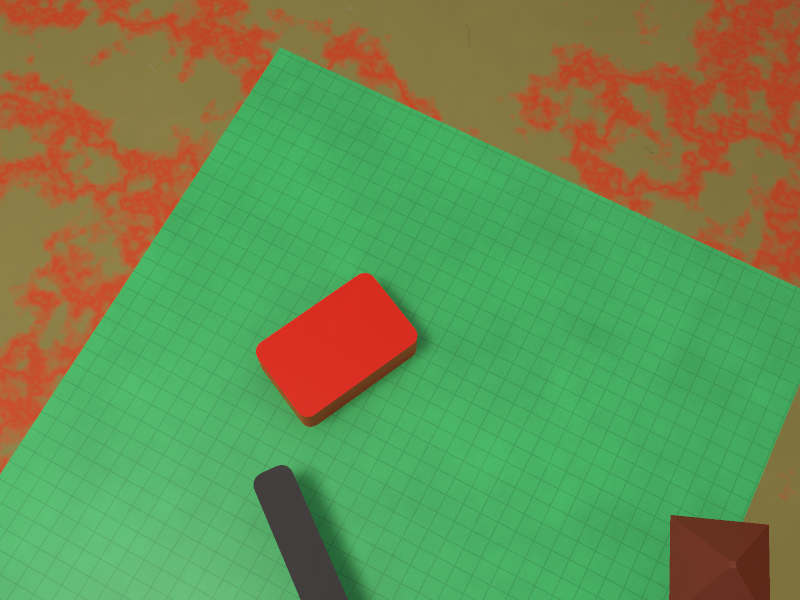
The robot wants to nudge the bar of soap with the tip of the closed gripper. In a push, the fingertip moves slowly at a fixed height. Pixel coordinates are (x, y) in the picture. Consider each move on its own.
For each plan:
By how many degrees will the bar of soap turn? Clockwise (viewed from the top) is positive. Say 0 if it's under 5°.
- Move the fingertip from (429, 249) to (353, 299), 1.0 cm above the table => -11
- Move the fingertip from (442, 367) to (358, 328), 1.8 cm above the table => -30
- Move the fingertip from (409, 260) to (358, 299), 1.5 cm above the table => -10
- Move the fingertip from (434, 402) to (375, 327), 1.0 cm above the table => -39
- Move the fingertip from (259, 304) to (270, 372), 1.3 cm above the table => -28
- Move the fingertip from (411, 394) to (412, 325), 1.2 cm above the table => -26
